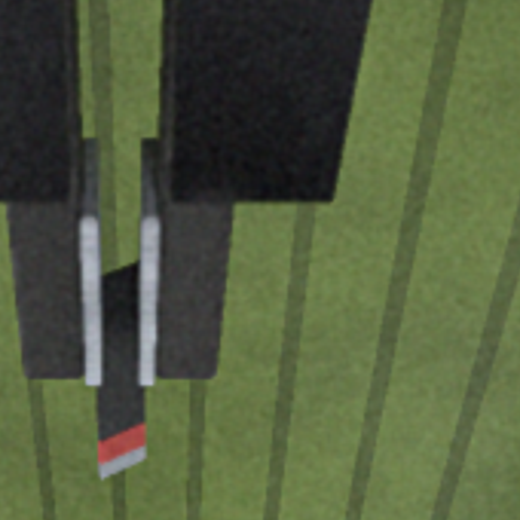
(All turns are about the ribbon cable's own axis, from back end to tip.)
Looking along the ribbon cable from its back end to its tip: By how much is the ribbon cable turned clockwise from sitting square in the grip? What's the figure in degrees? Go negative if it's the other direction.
-29

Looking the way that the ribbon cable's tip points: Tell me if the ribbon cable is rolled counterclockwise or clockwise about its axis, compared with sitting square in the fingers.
Counterclockwise
